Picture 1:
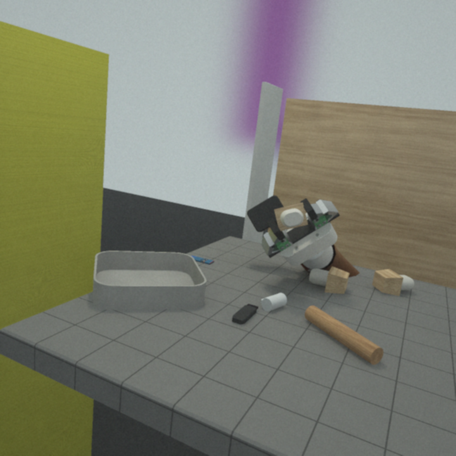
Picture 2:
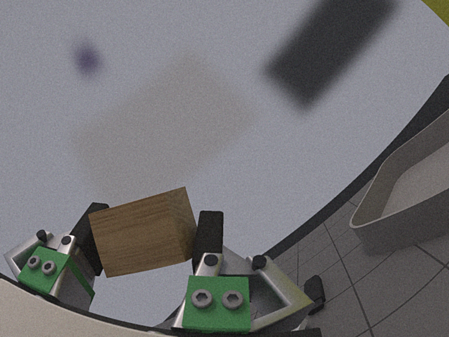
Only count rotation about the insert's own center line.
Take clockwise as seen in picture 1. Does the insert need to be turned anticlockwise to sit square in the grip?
yes

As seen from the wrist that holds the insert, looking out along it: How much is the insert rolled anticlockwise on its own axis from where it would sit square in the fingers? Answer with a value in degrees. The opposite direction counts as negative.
+19

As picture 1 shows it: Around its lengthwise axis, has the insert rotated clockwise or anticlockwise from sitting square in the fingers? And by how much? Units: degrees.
19° clockwise

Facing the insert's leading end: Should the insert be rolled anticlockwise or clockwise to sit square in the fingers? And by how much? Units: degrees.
19° anticlockwise
